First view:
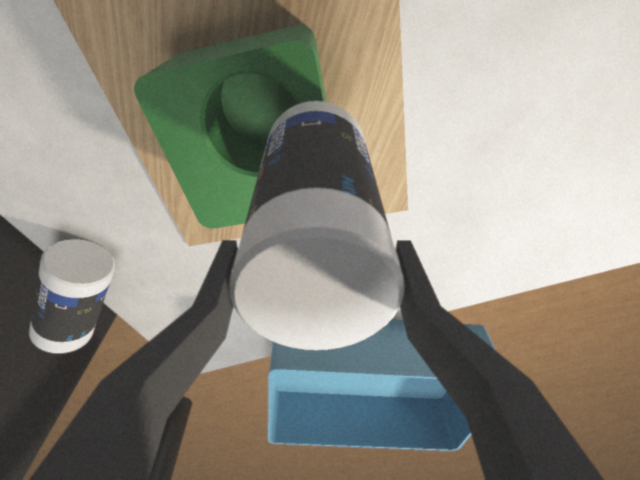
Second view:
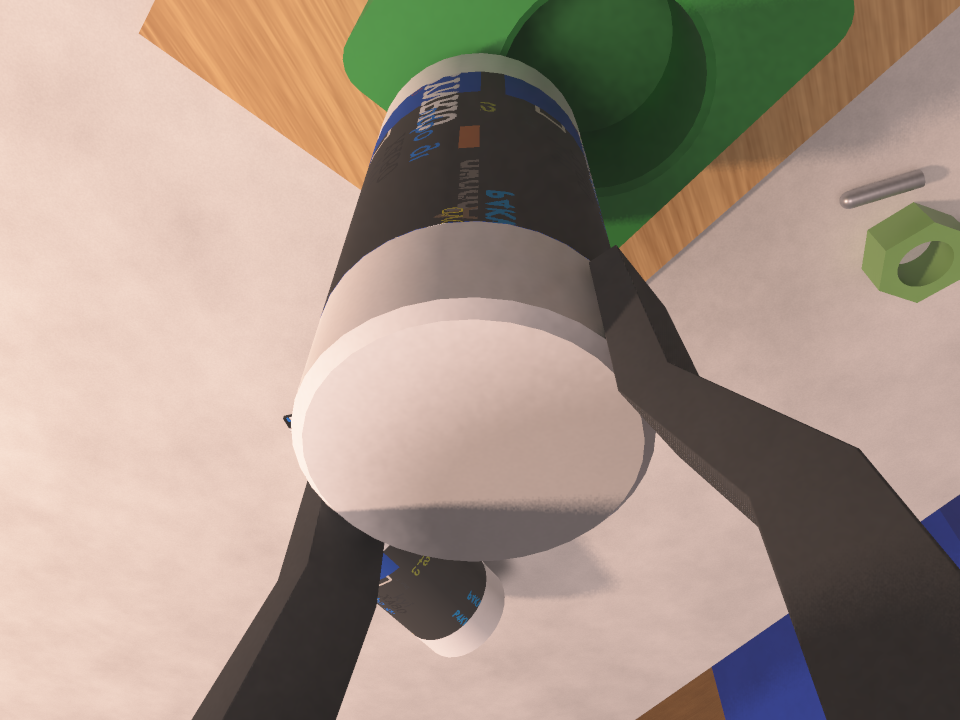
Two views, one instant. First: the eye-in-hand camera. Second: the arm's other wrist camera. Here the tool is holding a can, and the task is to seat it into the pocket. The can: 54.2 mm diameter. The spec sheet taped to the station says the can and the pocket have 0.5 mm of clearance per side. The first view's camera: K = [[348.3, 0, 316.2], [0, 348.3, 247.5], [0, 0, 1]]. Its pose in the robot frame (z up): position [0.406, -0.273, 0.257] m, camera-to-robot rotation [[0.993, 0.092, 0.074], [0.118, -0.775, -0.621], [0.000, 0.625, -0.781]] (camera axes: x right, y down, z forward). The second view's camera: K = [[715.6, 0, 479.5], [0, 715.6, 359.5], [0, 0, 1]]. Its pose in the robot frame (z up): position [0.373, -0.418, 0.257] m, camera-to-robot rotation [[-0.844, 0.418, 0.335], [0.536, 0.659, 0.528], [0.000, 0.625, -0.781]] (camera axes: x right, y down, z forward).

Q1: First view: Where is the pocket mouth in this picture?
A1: (254, 128)

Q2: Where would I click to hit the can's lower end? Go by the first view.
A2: (316, 150)

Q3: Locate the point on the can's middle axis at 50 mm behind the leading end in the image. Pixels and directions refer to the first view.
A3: (316, 196)

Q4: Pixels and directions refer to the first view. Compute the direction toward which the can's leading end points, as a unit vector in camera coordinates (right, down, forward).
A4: [0.00, -0.63, 0.77]

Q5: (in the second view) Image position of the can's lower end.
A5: (479, 155)

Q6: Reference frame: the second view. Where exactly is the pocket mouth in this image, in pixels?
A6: (603, 95)

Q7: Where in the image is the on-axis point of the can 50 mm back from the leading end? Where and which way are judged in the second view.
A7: (477, 247)

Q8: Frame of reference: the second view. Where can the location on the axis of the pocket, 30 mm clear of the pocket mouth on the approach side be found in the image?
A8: (620, 138)

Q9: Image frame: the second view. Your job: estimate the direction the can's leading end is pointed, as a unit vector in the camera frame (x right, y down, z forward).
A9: [0.01, -0.62, 0.78]

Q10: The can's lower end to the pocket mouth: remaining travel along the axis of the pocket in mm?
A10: 6.6 mm

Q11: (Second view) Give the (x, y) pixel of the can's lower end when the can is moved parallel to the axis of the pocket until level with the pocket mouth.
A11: (479, 146)

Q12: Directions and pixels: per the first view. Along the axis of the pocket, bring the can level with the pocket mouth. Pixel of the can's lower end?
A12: (316, 145)

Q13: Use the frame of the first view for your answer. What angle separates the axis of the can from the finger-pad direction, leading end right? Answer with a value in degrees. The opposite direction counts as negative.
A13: -0.2

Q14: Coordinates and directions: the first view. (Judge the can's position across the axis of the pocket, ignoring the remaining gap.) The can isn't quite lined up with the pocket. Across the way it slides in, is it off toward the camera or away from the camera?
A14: away

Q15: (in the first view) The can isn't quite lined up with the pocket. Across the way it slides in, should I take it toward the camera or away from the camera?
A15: toward

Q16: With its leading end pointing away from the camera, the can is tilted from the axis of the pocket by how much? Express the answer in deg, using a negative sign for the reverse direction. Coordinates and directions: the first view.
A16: -0.5
